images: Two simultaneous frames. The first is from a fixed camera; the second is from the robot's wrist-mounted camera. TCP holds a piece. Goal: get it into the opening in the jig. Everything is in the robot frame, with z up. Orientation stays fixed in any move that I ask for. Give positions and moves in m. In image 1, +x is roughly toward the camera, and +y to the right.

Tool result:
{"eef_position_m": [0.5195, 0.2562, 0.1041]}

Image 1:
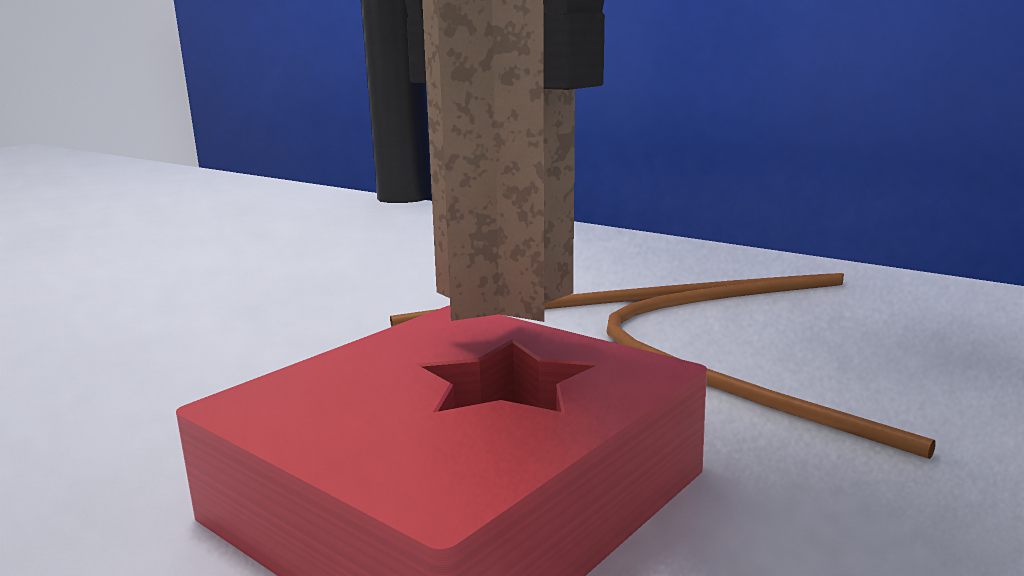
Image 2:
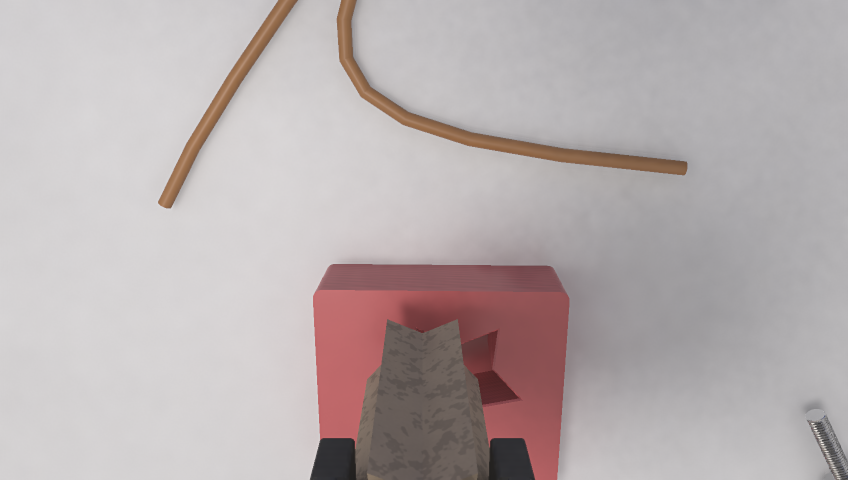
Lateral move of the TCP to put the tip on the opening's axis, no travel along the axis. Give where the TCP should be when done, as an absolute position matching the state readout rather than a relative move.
[0.5388, 0.2586, 0.1041]
